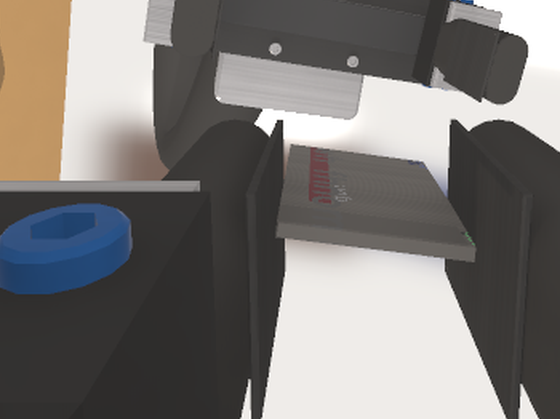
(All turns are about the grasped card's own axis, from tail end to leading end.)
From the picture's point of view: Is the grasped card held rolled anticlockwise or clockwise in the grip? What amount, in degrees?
clockwise, 8°
